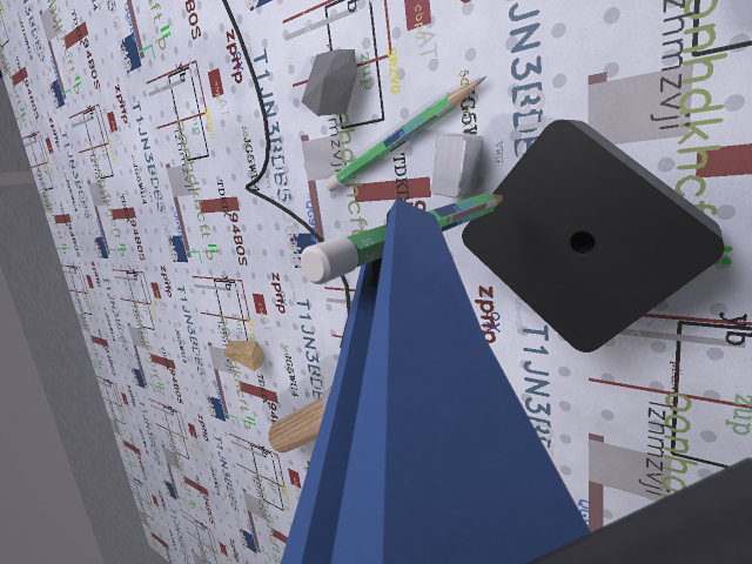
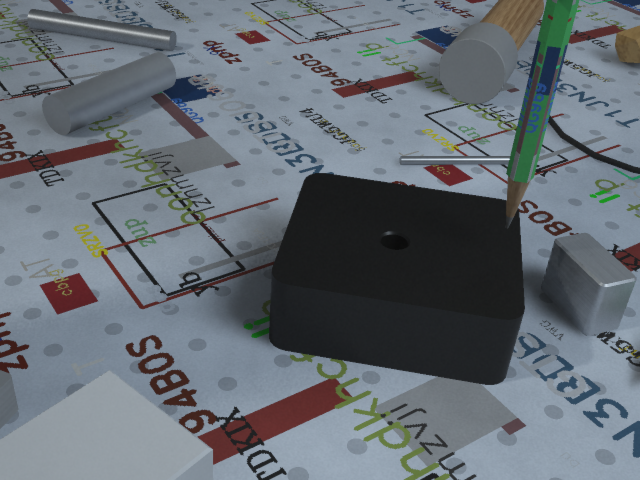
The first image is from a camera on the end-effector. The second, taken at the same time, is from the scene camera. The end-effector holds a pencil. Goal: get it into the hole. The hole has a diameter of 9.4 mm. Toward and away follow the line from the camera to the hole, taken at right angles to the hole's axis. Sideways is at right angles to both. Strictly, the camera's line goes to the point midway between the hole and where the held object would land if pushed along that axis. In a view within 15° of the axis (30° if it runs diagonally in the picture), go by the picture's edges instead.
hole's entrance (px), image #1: (581, 243)
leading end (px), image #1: (503, 196)
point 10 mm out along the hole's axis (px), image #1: (576, 248)
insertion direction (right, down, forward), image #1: [0.58, -0.27, 0.77]
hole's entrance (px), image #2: (394, 240)
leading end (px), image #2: (506, 227)
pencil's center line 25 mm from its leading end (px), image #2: (522, 163)
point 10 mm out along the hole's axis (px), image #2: (398, 216)
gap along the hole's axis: 9.6 mm
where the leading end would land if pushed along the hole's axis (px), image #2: (501, 250)
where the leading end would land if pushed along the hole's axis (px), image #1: (511, 194)

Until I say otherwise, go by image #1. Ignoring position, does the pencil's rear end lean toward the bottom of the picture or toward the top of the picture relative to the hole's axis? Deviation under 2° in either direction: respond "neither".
neither

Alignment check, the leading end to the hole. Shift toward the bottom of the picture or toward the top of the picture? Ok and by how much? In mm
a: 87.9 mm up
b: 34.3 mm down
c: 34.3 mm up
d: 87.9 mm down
b

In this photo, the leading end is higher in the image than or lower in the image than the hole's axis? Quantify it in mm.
34.3 mm higher
